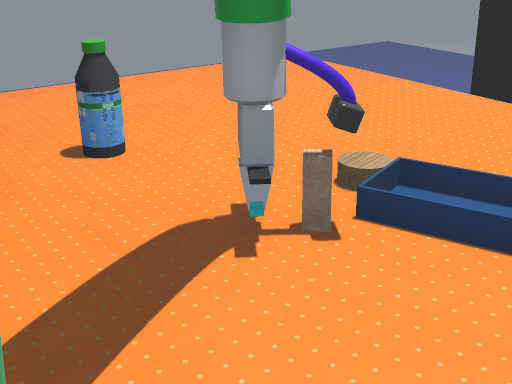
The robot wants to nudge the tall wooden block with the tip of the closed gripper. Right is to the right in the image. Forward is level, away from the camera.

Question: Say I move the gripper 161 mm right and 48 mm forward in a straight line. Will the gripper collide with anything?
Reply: Yes
